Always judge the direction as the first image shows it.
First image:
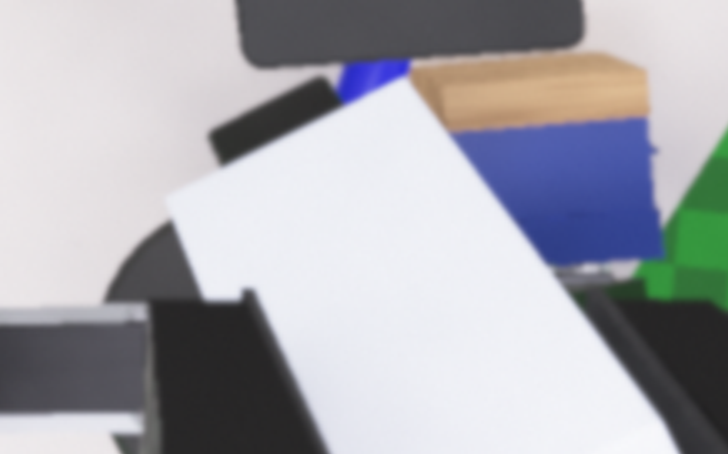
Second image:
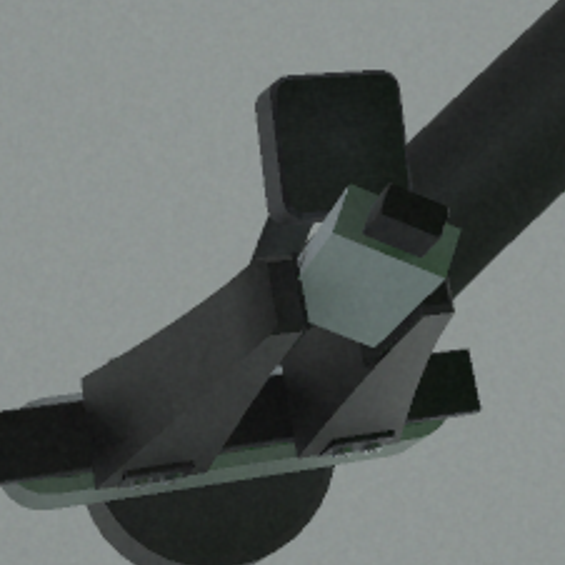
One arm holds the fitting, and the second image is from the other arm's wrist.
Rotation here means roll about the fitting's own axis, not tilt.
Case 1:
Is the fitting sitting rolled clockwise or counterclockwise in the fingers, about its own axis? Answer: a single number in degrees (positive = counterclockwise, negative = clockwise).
29.2
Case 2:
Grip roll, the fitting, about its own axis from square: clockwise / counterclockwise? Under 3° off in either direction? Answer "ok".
Counterclockwise
